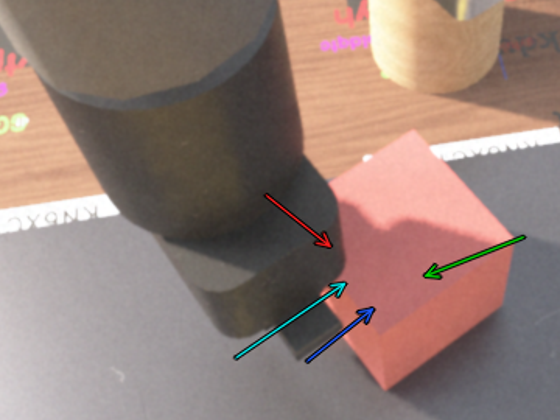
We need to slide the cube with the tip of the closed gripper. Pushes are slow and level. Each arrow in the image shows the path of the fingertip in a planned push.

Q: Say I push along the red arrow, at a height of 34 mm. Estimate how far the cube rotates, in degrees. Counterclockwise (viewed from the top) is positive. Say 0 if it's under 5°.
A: 18
